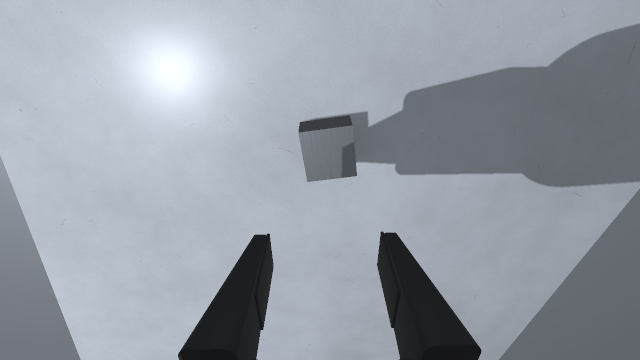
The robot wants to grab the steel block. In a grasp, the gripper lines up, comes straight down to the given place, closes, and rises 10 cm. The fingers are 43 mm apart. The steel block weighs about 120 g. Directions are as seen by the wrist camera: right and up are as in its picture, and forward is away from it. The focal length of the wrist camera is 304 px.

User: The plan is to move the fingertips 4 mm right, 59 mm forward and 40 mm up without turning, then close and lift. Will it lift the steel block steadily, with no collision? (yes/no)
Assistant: yes

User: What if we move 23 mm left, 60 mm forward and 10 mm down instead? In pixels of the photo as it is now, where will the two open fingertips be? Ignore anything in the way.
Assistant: (249, 244) and (320, 243)

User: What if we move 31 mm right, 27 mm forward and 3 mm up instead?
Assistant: (343, 232) and (431, 231)

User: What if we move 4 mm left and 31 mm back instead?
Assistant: (243, 274) and (386, 272)

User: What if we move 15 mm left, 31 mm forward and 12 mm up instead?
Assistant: (252, 212) and (337, 211)
